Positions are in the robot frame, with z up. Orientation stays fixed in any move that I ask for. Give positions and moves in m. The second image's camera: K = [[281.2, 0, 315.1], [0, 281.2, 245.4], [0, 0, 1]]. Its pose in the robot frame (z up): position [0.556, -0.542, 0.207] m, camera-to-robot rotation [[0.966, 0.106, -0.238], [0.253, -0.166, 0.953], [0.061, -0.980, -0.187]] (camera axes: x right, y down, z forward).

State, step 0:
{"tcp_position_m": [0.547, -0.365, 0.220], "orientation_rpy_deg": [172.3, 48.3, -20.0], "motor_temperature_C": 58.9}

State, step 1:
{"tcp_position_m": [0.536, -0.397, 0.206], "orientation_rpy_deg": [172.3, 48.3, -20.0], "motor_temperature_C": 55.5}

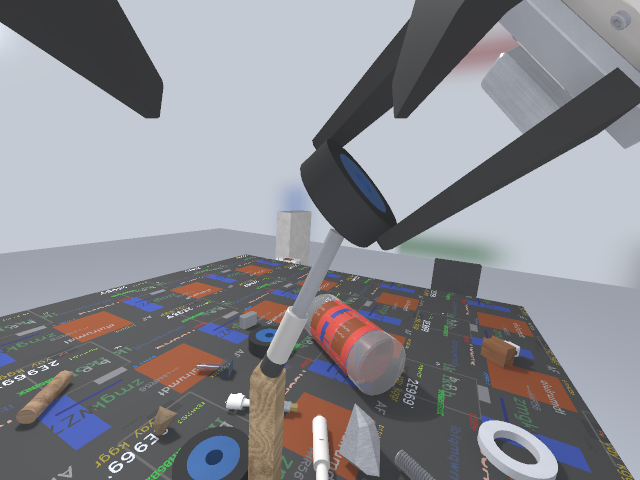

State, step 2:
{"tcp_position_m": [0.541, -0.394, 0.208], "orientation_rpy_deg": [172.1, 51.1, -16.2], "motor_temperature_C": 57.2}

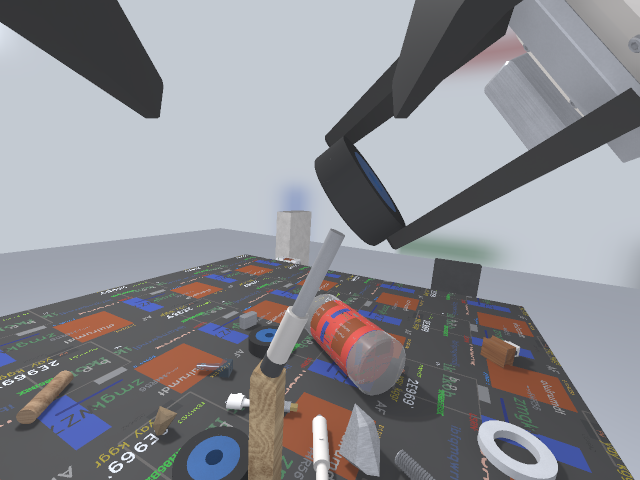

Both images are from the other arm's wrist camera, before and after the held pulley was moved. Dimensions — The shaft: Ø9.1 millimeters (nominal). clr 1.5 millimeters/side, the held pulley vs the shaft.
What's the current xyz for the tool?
[0.541, -0.394, 0.208]
